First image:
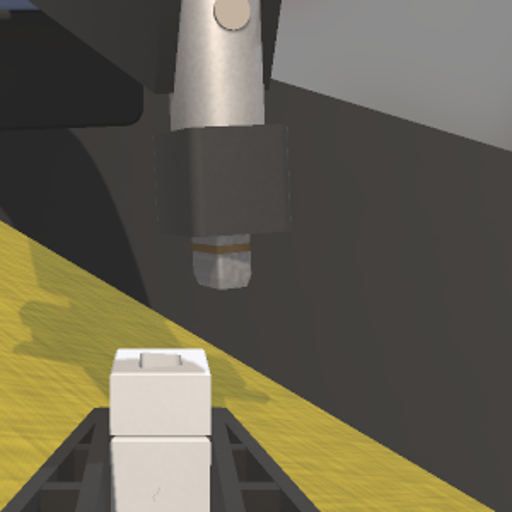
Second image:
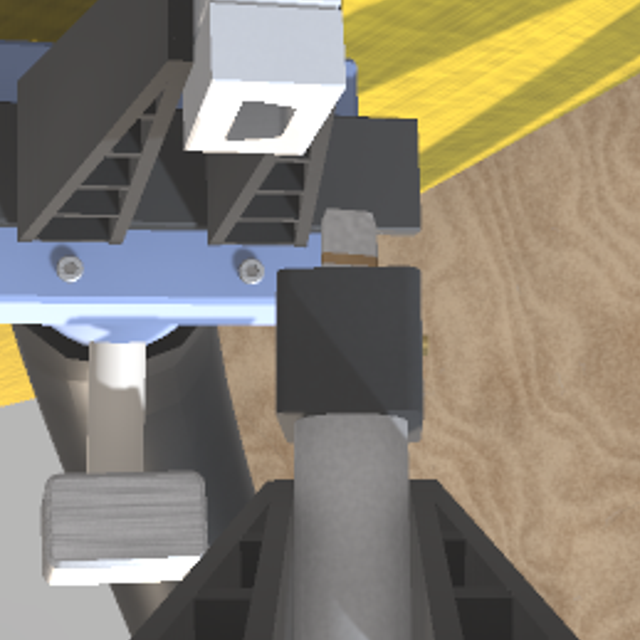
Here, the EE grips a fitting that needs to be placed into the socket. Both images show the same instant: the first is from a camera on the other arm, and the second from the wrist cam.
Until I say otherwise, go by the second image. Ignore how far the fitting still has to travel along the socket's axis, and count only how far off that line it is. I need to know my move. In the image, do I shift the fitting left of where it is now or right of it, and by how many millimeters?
Left of it, 10.2 mm
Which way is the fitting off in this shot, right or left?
It's off to the right.
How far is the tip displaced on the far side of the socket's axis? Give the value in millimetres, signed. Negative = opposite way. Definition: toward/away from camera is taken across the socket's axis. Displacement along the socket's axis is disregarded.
2.9
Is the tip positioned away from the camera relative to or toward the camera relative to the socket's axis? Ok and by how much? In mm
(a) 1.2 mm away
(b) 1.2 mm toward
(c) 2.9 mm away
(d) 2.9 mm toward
c
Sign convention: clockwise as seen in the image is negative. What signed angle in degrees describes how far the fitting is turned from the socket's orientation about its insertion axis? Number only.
16
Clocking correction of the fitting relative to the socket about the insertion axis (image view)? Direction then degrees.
CW 16 deg
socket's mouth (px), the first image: (160, 359)
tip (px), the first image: (224, 285)
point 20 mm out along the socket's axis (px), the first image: (160, 240)
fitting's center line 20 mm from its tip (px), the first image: (218, 164)
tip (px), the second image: (350, 223)
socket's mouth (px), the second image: (261, 122)
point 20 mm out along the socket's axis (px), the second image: (268, 279)
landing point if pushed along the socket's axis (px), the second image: (344, 126)
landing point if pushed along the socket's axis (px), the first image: (223, 360)
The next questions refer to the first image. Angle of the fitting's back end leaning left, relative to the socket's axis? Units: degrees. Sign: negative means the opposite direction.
3
